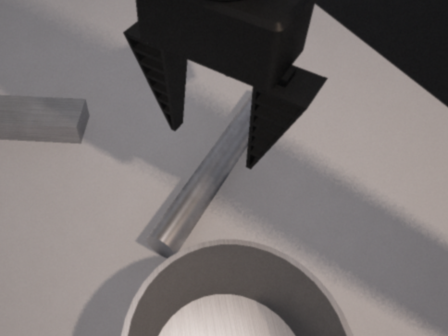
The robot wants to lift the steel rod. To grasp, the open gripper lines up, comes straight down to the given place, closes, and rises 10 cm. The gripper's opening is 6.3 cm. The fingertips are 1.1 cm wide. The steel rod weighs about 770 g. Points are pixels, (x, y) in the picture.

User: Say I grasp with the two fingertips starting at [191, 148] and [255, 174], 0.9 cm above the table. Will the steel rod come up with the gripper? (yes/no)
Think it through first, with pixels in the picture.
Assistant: Way in: clear.
The fingers overlap it by 1.7 cm from their tips.
Width at the pads: 2.5 cm
Once gripped, the pads press on it head-on.
Weight: about 770 g
Center of mass: [221, 158], 0.1 cm horizontally from the middle of where it's gripped
The pads can hold that.
Answer: yes
